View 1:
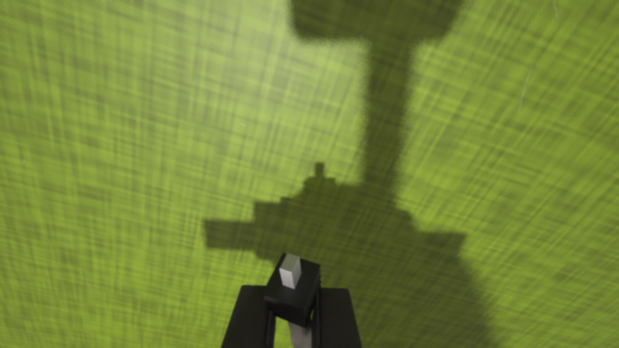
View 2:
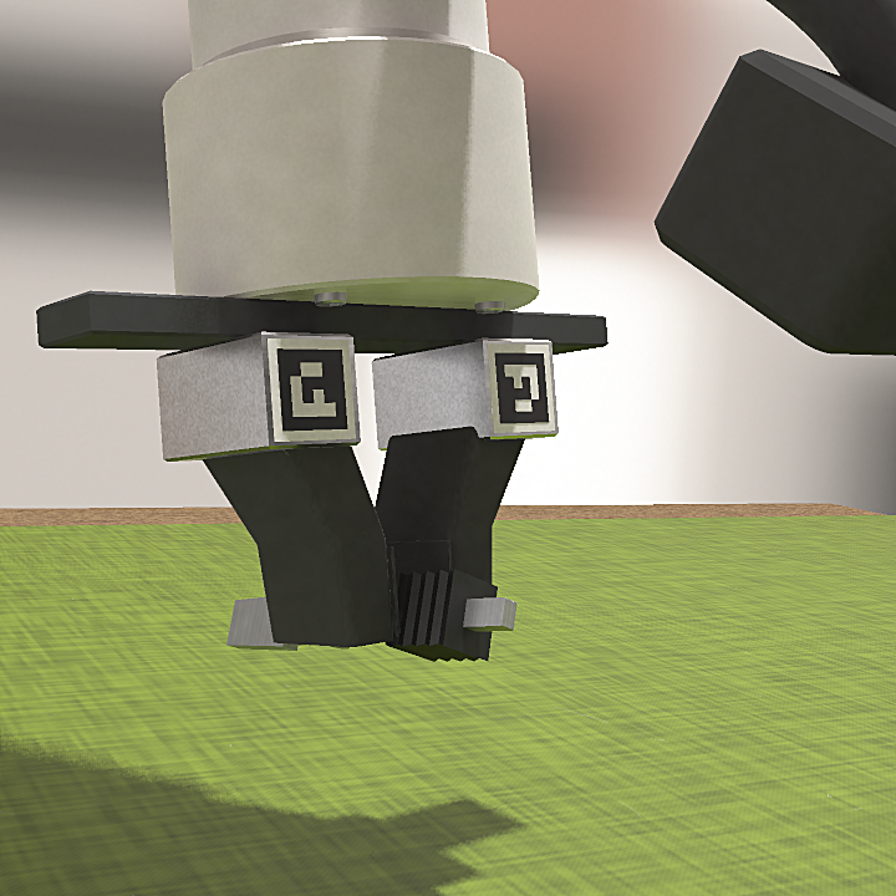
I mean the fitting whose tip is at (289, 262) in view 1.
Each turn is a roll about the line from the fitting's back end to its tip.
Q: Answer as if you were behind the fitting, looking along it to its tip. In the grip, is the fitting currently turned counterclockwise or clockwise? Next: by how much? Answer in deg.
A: counterclockwise, 21°
